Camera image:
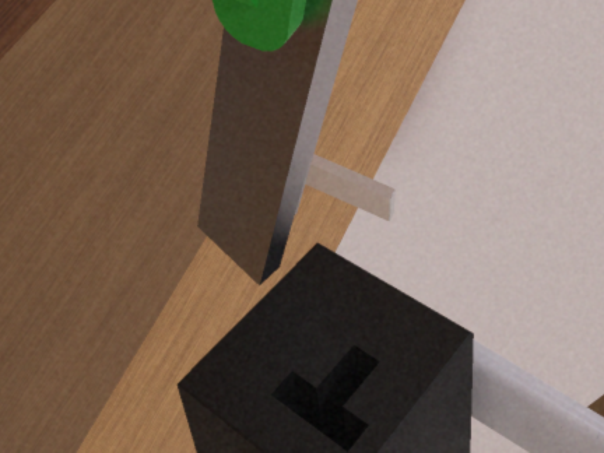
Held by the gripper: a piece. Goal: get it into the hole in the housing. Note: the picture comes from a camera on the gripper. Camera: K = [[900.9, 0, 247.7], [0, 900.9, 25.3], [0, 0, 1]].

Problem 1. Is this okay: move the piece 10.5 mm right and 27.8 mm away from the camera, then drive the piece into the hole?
No. That move goes the wrong way. Swing the piece's tail end 12° left and 14° away from the camera, pivoting on its tip. Turn it 2° counterclockwise, as seen from its tail end. Shift the piece 10.5 mm right and 27.8 mm towards the camera. Then push it straight in.
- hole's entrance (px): [338, 386]
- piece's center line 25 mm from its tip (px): [274, 157]
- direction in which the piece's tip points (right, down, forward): [-0.11, 0.67, 0.73]
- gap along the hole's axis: 13.2 mm
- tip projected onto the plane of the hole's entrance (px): [265, 273]
